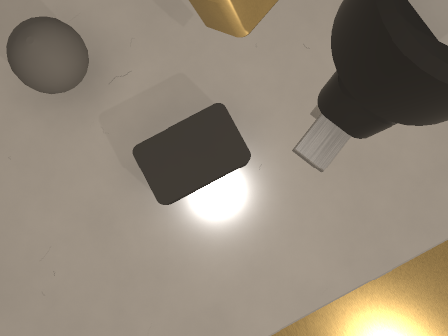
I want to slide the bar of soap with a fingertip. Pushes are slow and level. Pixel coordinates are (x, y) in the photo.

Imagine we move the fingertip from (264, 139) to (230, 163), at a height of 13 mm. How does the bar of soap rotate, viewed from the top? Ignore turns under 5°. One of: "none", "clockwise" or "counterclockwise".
clockwise
